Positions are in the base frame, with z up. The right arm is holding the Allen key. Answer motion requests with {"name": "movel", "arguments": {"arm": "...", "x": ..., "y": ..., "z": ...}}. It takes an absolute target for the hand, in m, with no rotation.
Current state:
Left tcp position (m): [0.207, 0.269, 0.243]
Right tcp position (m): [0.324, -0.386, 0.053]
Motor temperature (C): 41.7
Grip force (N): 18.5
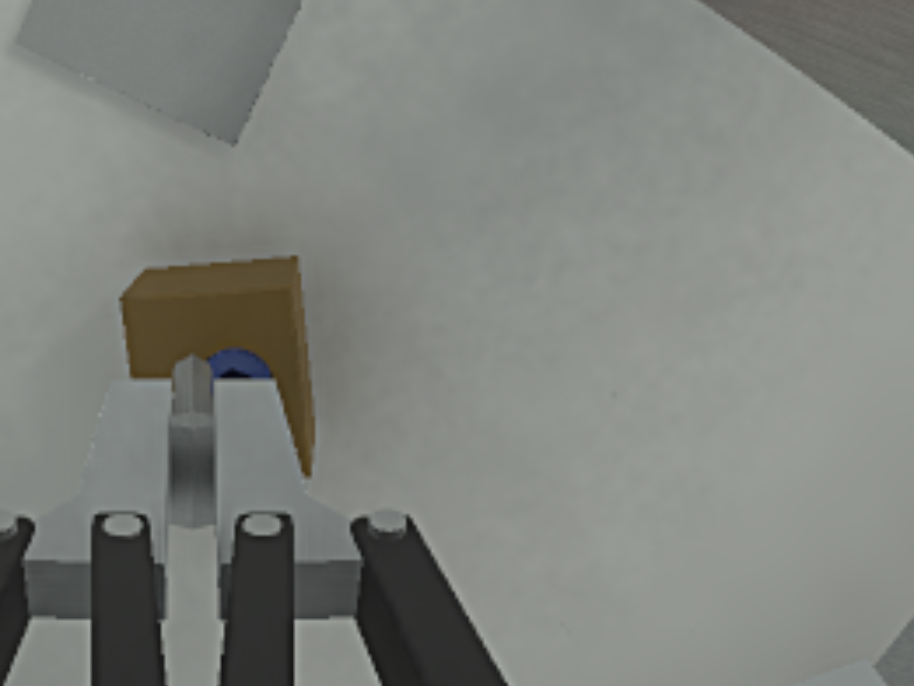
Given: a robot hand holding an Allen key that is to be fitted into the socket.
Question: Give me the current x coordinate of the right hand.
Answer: 0.324 m

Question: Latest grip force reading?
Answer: 18.5 N

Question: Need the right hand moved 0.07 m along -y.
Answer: {"name": "movel", "arguments": {"arm": "right", "x": 0.324, "y": -0.456, "z": 0.053}}
